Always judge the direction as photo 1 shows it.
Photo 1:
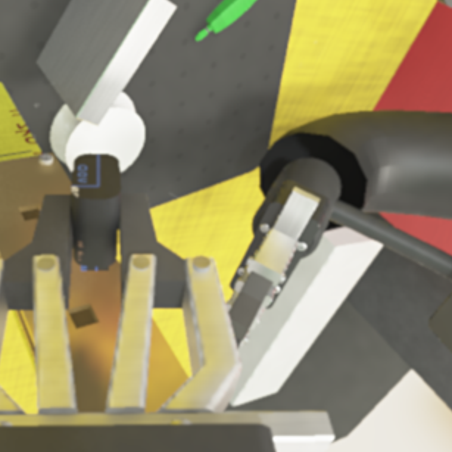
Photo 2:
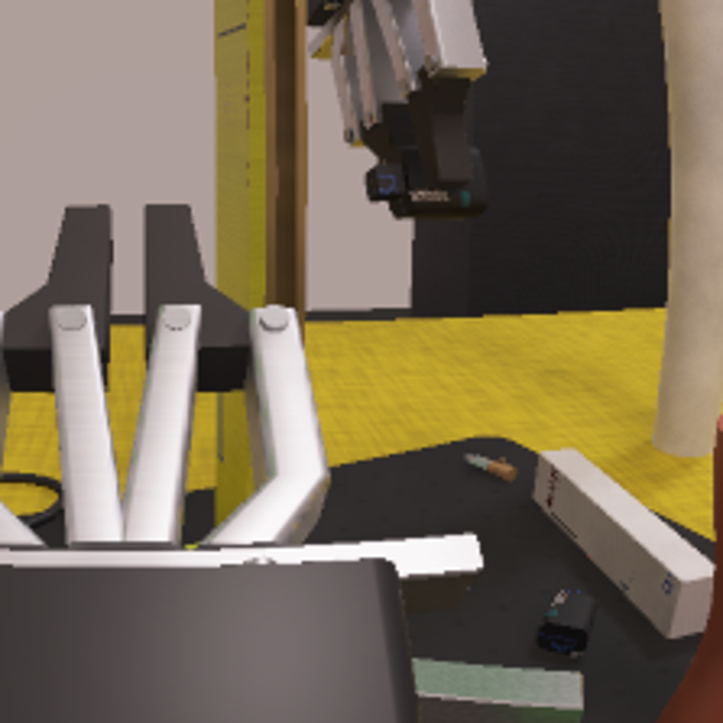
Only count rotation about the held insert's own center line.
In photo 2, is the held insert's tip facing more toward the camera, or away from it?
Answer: toward
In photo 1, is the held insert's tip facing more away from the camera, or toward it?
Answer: away
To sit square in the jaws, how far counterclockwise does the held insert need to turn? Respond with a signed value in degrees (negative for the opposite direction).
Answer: 0
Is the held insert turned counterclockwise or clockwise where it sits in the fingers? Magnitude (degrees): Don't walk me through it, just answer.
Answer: 0 degrees
